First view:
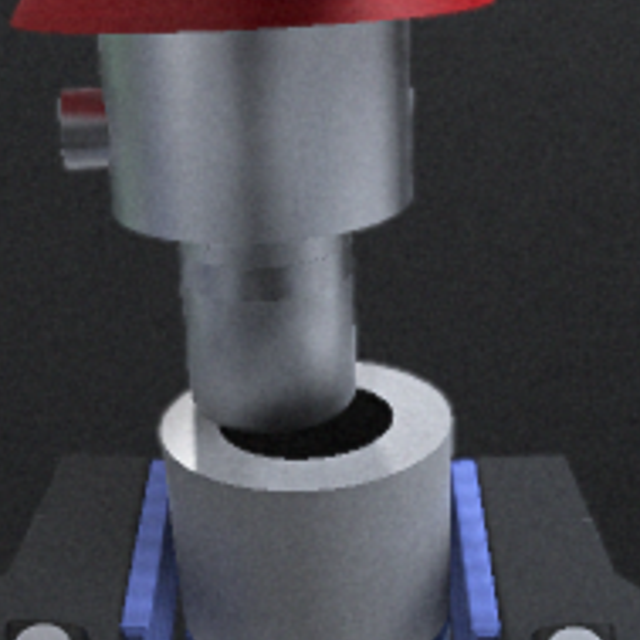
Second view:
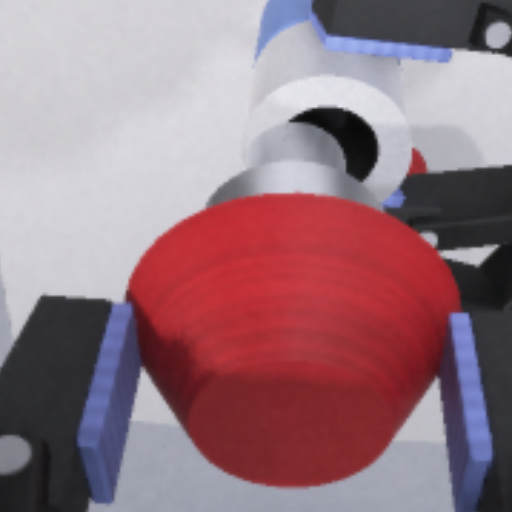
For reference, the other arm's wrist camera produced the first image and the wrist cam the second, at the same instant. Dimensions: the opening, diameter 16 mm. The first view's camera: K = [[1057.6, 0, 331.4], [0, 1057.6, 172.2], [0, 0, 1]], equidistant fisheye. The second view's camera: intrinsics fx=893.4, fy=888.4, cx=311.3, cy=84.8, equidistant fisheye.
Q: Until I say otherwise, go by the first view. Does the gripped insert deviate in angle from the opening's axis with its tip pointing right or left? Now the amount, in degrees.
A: 0°

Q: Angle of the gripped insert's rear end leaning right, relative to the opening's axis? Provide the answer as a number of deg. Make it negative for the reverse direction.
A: 0

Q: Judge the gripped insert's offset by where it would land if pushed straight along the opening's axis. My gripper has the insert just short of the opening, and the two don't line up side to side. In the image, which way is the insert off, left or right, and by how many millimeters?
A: Left, 2.8 mm

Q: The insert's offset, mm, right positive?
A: -2.8 mm

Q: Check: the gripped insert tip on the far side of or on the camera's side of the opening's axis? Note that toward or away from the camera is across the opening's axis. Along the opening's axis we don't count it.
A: Far side

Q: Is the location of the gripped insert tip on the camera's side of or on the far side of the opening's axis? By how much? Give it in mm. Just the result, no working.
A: Far side, 4.6 mm

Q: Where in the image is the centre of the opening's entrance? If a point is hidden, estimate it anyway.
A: (305,417)

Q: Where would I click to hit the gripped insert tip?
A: (274,395)

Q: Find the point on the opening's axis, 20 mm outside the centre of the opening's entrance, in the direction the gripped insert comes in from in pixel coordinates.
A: (294,206)

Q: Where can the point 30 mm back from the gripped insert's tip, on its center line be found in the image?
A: (256,82)

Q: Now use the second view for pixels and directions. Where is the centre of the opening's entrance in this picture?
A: (327,151)

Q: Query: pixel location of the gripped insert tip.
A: (295,163)

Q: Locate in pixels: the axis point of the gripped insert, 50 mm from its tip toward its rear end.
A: (291,409)

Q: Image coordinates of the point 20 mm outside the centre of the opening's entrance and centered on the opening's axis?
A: (327,230)

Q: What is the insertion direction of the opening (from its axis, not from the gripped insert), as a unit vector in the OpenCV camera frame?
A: [0.01, -0.48, 0.88]

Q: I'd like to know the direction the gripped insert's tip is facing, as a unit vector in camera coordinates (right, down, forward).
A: [-0.01, -0.48, 0.88]

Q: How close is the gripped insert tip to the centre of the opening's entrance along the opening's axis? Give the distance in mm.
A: 0.3 mm

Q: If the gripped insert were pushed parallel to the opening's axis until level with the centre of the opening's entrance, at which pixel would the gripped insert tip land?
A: (295,161)

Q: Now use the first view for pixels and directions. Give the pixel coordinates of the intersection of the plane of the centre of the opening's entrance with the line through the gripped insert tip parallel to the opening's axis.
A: (274,398)
